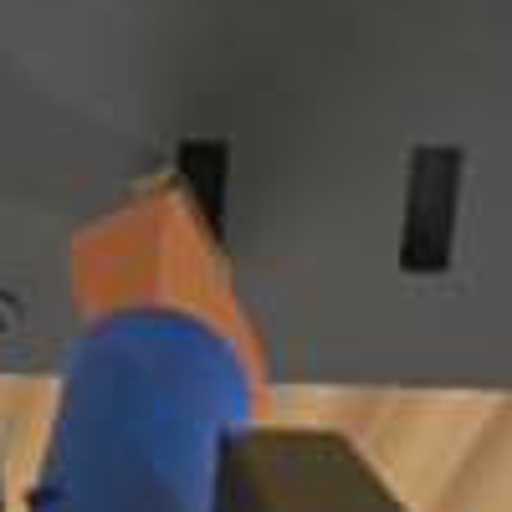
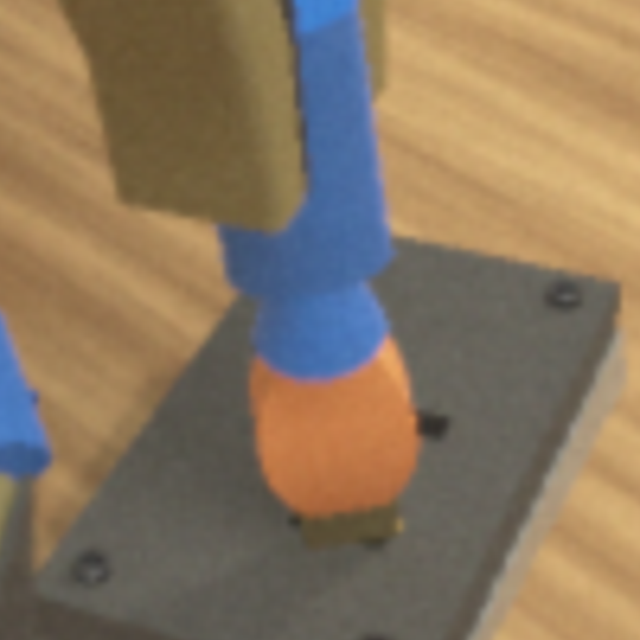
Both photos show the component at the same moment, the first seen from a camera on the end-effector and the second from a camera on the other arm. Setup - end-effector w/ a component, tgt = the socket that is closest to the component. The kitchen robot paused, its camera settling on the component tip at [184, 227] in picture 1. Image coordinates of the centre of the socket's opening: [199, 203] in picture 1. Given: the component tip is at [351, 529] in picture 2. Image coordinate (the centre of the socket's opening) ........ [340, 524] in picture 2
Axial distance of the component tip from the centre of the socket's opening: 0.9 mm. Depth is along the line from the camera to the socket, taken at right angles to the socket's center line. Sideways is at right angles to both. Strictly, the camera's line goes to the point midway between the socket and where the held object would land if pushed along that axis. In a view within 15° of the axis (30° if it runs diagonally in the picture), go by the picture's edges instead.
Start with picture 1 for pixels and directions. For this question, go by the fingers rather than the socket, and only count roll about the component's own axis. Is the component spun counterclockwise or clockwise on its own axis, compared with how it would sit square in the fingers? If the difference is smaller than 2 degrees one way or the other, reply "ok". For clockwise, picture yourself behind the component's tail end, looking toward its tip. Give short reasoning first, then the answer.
Across its tip, its midline runs from [164, 235] to [204, 218]
Square in the fingers, that would run from [162, 225] to [207, 229]
So it's rolled about 30° counterclockwise
=> Counterclockwise
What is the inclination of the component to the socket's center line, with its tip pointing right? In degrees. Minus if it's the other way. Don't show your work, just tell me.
11
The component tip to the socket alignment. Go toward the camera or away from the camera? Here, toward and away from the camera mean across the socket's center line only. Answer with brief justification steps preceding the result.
Picture 1: tip at [184, 227], socket at [199, 203]
Picture 2: tip at [351, 529], socket at [340, 524]
Let g be the gap along the axis, d the offset away from picture 1's camera, and s the offset to the right in picture 1
s ≈ -1.9 mm
In picture 1 it looks 1.3 mm out along the axis: 0.36 g + 0.93 d + 0.02 s = 1.3
In picture 2 it looks -0.6 mm out along the axis: 0.72 g + 0.03 d + 0.69 s = -0.6
Solving: g = 0.9 mm, d = 1.1 mm
=> Toward
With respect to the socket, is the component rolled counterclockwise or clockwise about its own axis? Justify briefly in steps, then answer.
Across its tip, its midline runs from [164, 235] to [204, 218]
Matched to the socket, that would run from [162, 225] to [207, 229]
So it's rolled about 30° counterclockwise
=> Counterclockwise
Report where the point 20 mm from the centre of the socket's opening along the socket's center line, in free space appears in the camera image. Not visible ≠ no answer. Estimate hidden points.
[240, 292]
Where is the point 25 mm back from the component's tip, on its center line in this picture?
[163, 344]
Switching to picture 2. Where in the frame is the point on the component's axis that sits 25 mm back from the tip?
[328, 386]
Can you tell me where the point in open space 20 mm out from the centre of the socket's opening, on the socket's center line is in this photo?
[334, 385]
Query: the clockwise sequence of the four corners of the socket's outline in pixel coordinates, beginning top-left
[301, 499], [395, 525], [381, 550], [286, 523]
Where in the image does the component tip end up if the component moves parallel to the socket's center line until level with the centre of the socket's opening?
[352, 535]
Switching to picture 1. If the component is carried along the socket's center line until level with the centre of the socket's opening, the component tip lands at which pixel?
[183, 223]
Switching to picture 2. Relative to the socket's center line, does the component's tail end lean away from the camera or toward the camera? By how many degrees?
11 degrees toward
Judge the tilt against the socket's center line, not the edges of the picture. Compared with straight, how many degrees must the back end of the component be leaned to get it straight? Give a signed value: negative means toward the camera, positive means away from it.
+11°
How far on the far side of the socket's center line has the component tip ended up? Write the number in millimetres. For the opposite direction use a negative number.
-1.8
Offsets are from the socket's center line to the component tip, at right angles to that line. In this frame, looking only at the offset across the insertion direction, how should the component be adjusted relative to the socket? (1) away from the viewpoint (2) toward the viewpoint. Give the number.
1
